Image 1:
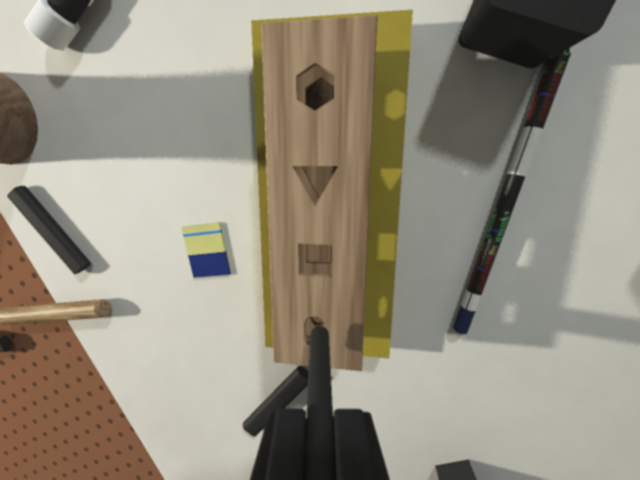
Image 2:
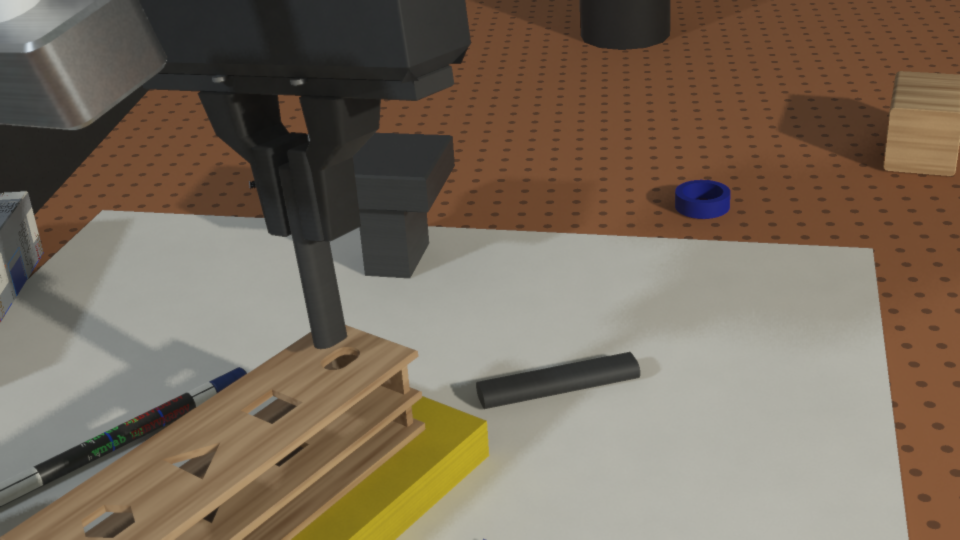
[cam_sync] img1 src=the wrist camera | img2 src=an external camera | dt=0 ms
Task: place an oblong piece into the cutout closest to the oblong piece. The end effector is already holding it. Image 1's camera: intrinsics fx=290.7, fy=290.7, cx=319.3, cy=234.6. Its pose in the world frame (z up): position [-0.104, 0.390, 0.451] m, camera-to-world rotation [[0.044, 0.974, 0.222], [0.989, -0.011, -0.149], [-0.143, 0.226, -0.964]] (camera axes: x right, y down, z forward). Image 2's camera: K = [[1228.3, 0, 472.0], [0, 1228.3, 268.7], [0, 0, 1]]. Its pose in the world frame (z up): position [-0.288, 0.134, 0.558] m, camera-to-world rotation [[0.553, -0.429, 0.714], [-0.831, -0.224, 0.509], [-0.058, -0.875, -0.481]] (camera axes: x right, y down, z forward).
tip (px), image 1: (319, 339)
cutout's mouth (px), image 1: (314, 332)
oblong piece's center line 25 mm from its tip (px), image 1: (319, 388)
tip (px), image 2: (330, 341)
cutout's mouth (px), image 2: (340, 358)
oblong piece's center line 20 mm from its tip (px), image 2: (319, 284)
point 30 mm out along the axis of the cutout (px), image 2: (330, 278)
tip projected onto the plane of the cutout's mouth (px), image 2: (332, 356)
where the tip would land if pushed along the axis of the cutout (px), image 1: (321, 331)
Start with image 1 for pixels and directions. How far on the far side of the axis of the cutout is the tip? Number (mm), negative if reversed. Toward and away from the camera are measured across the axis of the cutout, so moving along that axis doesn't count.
-1.1
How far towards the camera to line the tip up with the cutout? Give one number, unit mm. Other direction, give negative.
-1.1
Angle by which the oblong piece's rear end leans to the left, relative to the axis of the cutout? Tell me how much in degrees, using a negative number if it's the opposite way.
-9
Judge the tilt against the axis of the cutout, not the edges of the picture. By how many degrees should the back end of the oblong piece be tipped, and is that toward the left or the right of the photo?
9°, toward the left.
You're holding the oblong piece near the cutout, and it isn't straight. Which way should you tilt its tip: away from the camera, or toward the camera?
away
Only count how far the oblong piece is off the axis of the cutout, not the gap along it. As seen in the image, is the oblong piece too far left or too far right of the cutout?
Too far right
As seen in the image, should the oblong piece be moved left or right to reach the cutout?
Left
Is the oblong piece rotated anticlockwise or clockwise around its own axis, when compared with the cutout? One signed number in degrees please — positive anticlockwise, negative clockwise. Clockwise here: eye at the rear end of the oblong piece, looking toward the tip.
0
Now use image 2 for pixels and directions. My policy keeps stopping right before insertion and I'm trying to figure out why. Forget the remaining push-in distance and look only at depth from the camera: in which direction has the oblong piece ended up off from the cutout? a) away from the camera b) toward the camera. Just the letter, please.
a
